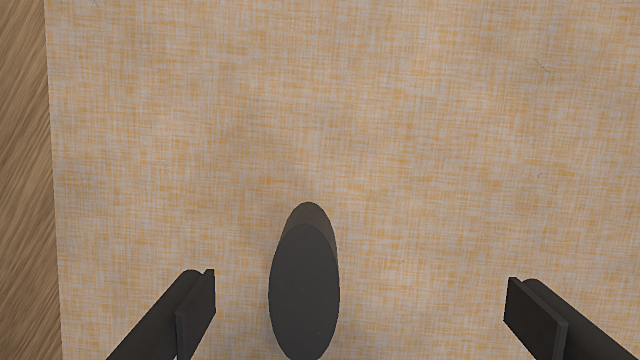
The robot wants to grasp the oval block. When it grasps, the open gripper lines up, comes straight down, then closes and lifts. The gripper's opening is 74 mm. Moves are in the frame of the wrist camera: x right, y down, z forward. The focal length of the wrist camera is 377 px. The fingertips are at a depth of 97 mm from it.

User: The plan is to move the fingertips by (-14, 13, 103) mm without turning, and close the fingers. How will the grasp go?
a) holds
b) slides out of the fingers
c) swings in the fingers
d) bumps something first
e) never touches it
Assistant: a

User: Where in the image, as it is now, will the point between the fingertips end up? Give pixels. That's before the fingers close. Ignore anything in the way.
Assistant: (312, 259)

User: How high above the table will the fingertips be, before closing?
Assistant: 23 mm

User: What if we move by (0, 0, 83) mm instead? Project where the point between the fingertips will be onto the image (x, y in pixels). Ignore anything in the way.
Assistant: (341, 241)

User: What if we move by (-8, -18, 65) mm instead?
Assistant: (324, 206)
